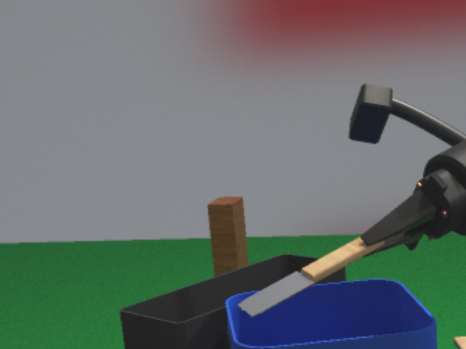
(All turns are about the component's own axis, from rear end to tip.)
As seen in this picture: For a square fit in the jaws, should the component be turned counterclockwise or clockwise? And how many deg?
31 deg clockwise
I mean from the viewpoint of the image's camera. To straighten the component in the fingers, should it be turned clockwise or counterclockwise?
clockwise
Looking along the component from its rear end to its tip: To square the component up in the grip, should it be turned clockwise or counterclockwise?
counterclockwise
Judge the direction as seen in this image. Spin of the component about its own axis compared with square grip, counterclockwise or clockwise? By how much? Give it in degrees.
31 deg counterclockwise
